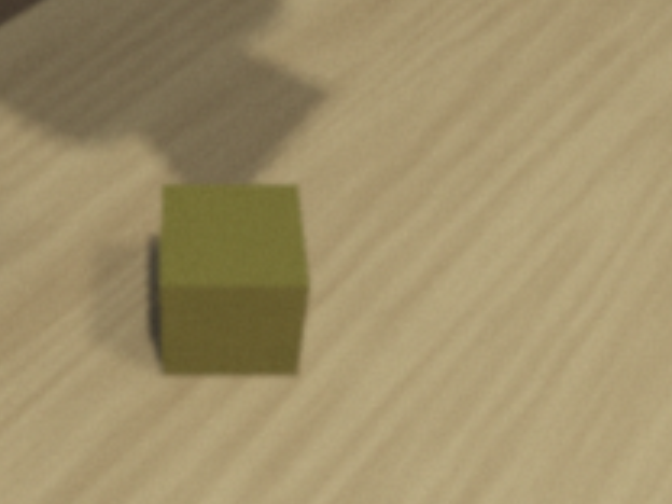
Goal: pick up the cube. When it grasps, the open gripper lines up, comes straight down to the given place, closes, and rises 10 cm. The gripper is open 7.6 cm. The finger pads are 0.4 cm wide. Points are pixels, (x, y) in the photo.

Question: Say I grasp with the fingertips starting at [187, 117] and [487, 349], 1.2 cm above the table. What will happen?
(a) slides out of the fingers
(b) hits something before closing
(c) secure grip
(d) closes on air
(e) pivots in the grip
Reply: d
